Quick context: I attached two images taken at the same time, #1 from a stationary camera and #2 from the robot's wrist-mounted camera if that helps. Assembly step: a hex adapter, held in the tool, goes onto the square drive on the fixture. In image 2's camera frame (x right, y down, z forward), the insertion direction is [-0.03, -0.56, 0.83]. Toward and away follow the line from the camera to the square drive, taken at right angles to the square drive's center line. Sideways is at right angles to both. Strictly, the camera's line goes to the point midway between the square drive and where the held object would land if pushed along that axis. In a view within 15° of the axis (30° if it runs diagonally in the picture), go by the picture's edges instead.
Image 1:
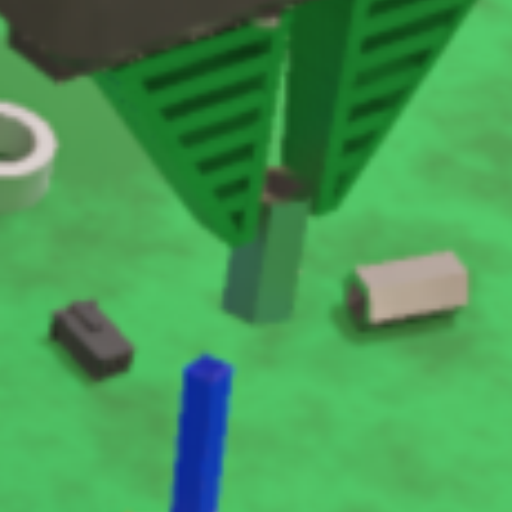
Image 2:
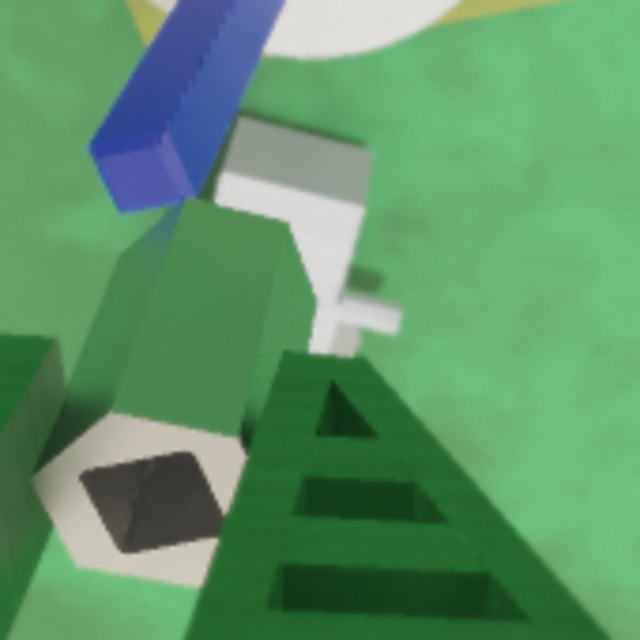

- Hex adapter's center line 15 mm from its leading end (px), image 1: [269, 229]
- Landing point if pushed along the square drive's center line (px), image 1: [251, 353]
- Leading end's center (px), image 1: [257, 306]

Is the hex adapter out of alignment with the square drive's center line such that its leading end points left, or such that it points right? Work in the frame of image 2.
Left

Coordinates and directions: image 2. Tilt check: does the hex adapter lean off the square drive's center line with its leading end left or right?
Left
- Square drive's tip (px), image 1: [209, 364]

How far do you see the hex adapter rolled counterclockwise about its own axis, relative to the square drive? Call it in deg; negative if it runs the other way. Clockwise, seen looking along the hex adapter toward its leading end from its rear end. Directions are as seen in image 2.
-1
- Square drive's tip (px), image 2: [139, 178]
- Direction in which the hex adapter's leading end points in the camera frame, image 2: [-0.10, -0.55, 0.83]
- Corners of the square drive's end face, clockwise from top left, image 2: [91, 155], [159, 142], [185, 201], [119, 213]
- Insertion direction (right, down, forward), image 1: [0.01, 0.78, 0.62]
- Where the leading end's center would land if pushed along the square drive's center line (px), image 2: [251, 202]
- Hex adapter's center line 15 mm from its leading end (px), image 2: [182, 409]
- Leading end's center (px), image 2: [221, 275]
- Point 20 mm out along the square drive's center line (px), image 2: [53, 339]
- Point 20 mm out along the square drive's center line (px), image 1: [219, 266]

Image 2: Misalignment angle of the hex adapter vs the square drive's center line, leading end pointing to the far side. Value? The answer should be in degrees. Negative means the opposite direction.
3
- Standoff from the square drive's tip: 9.9 mm

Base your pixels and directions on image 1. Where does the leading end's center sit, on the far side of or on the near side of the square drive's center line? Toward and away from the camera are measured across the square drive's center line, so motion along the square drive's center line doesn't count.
Far side

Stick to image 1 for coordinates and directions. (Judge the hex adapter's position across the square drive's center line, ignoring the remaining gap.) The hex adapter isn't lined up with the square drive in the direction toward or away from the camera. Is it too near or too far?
Too far
